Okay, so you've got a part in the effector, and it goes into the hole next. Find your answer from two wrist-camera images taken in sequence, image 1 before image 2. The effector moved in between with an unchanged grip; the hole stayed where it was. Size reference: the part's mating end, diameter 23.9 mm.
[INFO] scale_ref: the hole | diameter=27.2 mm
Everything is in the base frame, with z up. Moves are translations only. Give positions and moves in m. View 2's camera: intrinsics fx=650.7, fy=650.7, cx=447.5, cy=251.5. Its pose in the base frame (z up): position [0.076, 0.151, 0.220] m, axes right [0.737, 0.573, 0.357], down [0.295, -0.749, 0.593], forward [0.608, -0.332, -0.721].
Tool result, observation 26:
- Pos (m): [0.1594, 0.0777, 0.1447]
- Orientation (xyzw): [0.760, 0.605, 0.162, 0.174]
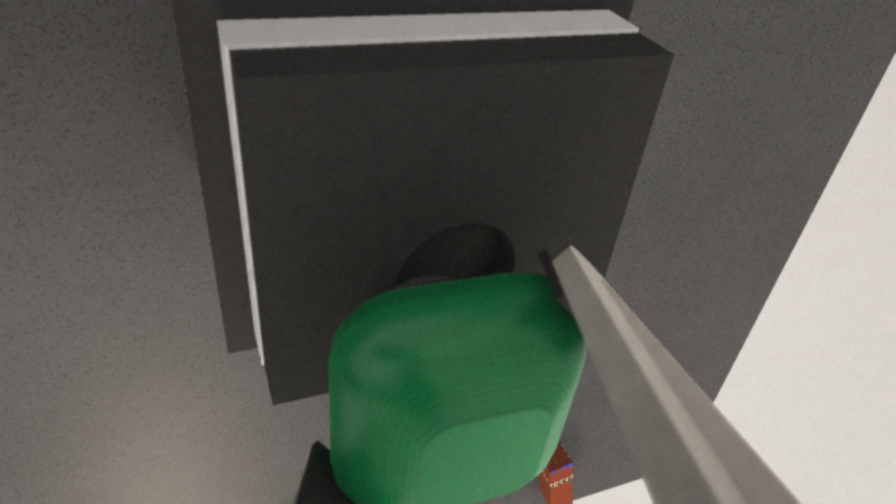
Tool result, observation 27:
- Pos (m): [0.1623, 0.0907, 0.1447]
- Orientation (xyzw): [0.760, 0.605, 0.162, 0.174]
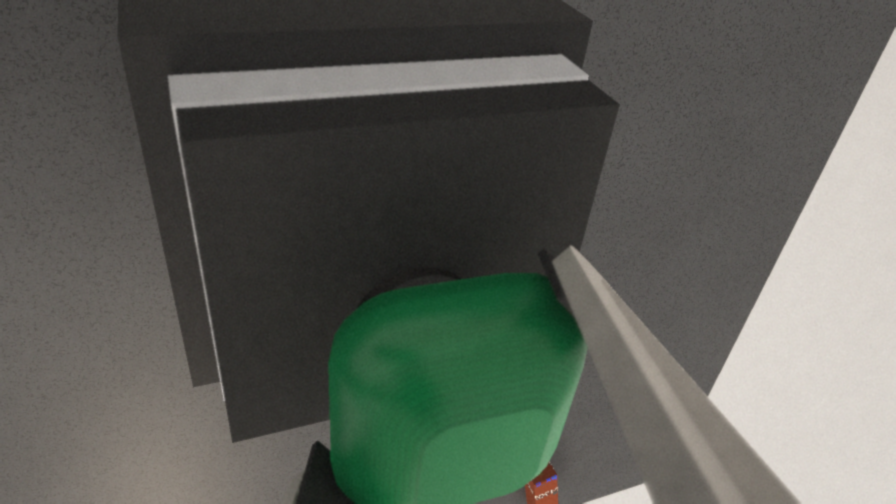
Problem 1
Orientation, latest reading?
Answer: [0.760, 0.605, 0.162, 0.174]
